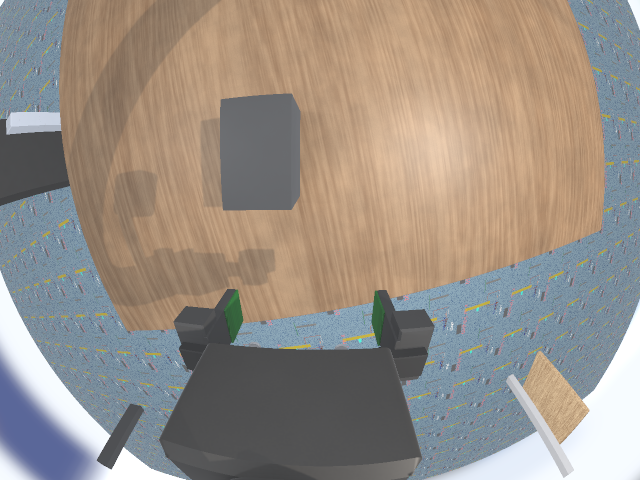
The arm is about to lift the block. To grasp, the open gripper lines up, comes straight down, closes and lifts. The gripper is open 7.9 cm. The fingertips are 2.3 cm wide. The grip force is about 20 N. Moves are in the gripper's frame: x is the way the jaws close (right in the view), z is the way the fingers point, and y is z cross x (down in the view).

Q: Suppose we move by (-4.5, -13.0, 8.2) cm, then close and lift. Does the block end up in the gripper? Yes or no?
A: Yes

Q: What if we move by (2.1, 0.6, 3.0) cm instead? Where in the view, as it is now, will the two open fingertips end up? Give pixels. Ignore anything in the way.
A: (282, 290) and (393, 289)

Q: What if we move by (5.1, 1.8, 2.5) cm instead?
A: (324, 309) and (430, 305)
